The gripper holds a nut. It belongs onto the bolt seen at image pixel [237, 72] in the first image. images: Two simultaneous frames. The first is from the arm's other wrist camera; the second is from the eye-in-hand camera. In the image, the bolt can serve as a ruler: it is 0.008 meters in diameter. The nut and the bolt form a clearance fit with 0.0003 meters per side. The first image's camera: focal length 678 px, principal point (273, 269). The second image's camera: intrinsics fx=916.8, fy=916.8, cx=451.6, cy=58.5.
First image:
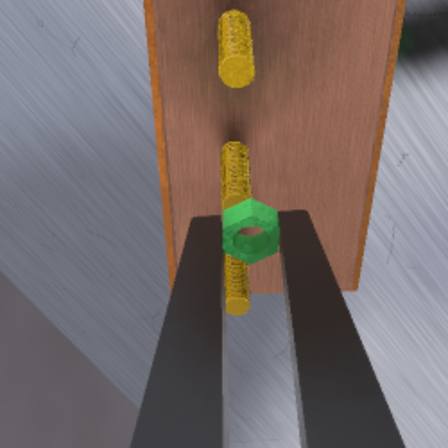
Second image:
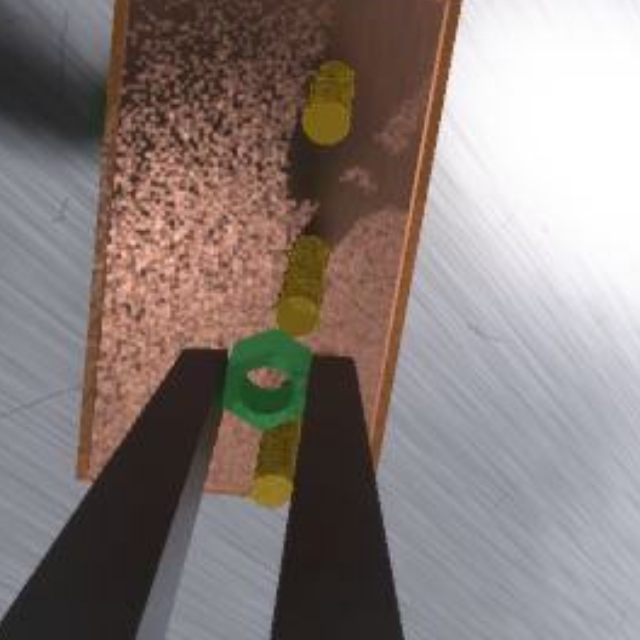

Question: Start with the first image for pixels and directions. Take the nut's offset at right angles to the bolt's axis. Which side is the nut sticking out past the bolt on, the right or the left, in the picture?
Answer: right
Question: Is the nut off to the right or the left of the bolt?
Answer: It's off to the right.
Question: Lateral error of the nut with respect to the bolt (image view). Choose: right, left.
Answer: Right
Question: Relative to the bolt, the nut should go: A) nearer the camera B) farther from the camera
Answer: A
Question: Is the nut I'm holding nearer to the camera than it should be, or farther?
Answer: It's farther than it should be.
